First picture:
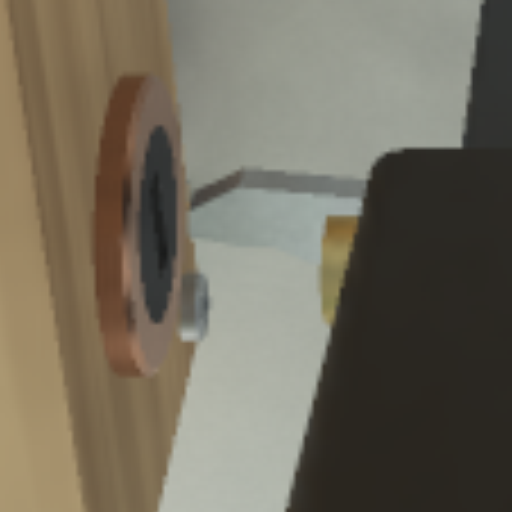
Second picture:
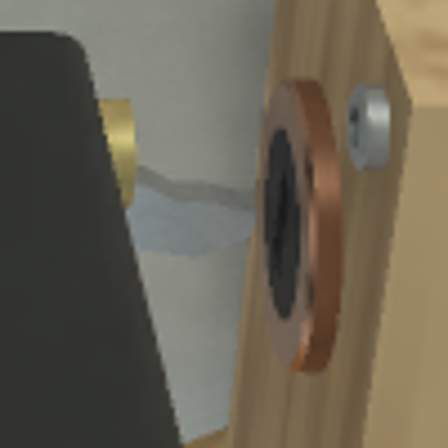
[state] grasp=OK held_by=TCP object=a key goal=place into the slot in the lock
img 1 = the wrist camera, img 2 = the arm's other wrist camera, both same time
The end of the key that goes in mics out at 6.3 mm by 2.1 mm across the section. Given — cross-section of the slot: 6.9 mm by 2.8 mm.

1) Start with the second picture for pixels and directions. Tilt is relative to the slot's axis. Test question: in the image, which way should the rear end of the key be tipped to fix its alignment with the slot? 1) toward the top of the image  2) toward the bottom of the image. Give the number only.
2
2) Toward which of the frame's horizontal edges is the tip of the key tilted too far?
Toward the bottom edge
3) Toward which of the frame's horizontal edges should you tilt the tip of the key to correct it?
Toward the top edge
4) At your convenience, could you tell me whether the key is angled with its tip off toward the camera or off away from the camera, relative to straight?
Away
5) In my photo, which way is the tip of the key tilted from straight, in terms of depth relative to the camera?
Away from the camera
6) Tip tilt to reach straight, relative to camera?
5° toward the camera.
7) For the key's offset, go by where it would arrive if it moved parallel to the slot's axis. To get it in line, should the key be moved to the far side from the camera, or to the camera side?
To the camera side, 0.7 mm.
